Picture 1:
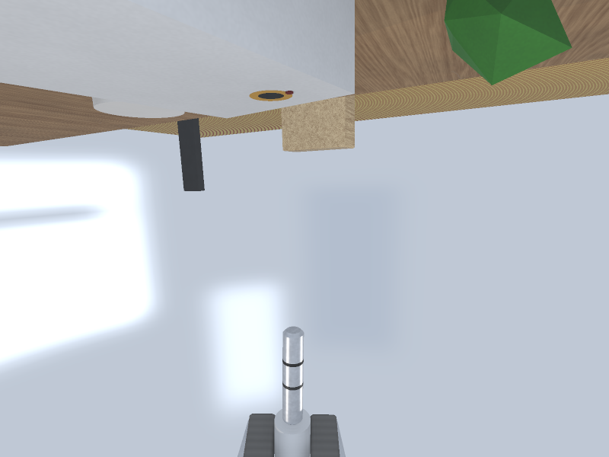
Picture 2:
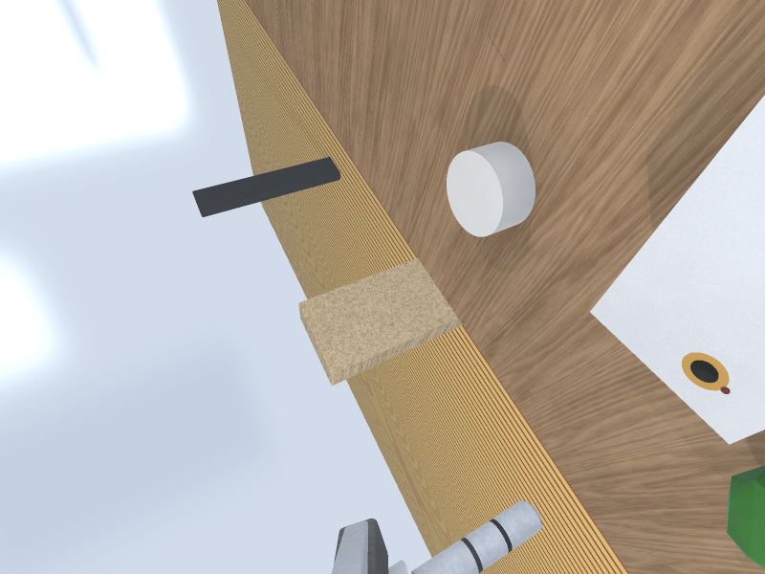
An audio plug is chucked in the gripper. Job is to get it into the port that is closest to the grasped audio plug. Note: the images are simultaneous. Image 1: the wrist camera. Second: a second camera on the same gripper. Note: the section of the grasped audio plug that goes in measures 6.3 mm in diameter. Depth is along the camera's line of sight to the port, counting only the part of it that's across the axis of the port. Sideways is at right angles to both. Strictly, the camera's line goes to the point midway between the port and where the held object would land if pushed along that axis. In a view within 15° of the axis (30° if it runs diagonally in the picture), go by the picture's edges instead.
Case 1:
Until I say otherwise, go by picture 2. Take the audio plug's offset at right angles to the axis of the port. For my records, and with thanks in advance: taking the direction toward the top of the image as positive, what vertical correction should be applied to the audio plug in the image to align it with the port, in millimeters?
+3.4 mm

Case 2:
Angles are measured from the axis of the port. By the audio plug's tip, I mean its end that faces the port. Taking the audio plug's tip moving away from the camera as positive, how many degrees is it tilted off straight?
2.1°

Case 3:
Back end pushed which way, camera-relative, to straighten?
Away from the camera.

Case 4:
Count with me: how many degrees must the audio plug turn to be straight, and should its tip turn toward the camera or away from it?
2.1 degrees, toward the camera.
